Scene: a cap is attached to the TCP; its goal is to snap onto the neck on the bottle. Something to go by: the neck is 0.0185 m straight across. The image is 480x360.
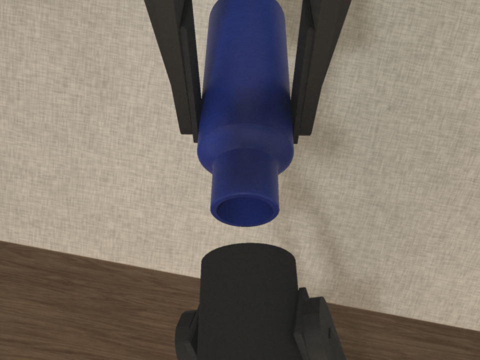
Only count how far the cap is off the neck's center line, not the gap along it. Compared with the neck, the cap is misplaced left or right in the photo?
Right

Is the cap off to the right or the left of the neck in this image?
The right

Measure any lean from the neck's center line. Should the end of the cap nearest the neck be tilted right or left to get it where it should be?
right

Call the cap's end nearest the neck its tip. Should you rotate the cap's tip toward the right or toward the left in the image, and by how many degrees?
Toward the right, 1.6°

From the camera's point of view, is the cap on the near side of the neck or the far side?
The far side.

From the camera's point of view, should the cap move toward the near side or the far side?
Toward the near side.

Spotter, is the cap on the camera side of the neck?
No
